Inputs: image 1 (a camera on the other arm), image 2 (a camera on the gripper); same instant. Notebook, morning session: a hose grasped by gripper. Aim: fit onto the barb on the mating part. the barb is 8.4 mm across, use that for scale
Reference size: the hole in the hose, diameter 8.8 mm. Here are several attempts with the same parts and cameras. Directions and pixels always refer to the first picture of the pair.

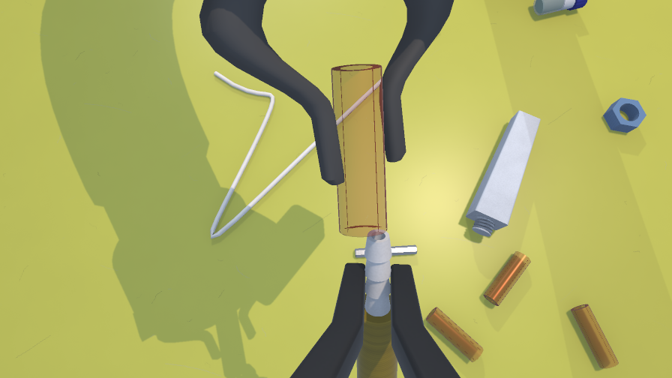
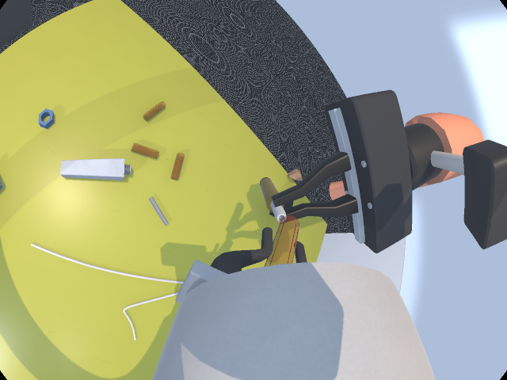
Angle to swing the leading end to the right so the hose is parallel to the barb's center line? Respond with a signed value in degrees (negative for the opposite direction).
-2
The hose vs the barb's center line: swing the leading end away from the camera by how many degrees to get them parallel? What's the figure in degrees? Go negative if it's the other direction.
21
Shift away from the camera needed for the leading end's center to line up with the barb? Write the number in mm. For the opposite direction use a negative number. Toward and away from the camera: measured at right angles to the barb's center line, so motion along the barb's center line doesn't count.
3.7
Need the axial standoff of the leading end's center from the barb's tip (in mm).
4.4 mm

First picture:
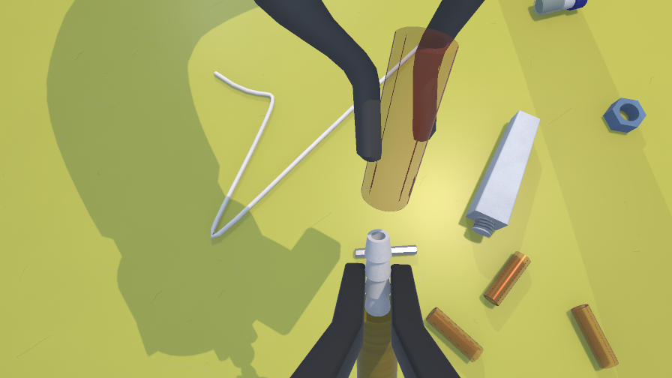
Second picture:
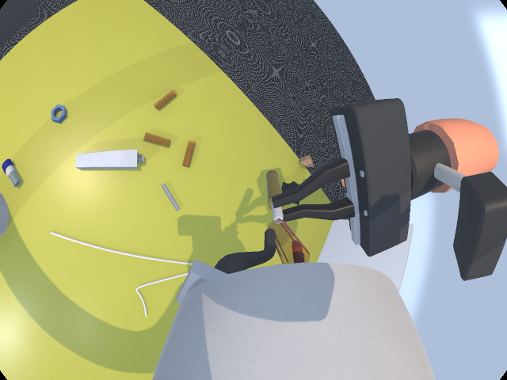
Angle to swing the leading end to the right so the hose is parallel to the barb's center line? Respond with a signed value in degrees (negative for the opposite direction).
10
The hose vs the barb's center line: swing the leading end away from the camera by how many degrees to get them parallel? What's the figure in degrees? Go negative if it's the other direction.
-11
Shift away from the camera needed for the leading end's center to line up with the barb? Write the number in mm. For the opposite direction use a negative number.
-0.8
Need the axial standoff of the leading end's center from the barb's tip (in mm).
13.6 mm

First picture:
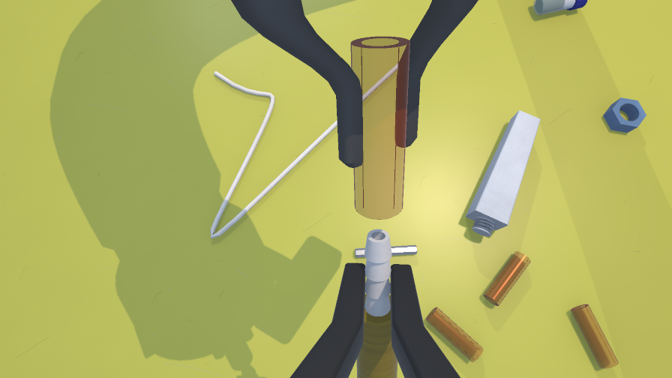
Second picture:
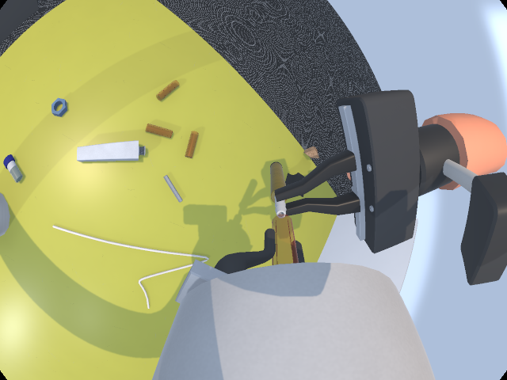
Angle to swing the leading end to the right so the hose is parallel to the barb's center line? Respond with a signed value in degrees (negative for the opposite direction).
0
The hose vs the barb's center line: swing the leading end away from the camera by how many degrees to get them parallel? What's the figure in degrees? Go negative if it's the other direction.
0
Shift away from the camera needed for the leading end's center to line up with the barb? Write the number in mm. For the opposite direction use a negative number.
0.0
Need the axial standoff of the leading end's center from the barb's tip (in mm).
10.3 mm
